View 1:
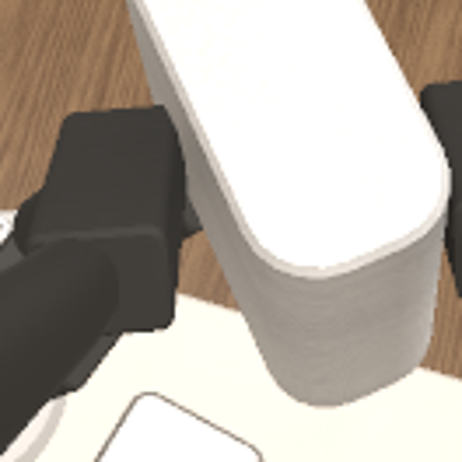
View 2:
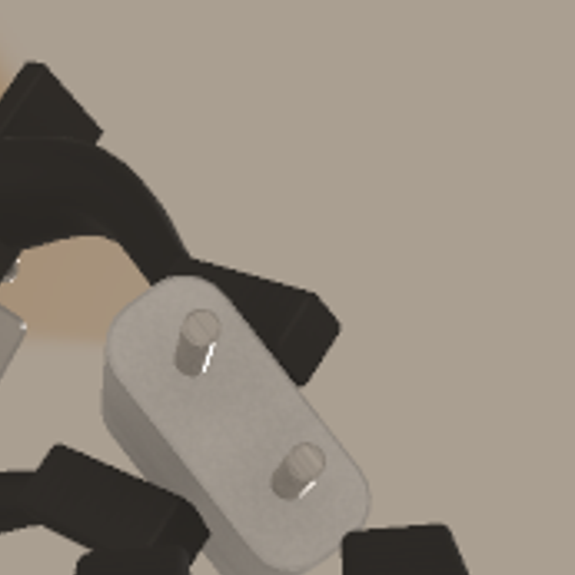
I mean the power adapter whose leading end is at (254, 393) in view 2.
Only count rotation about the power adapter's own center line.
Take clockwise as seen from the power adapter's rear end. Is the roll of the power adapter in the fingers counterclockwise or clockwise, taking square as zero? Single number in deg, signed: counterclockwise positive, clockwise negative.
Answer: +19.7
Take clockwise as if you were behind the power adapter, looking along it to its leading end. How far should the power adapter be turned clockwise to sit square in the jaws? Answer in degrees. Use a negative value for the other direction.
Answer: +19.7
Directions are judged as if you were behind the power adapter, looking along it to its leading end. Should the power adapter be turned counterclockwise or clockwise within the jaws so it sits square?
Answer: clockwise
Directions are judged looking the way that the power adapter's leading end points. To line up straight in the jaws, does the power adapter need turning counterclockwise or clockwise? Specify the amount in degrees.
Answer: clockwise, 19.7 degrees
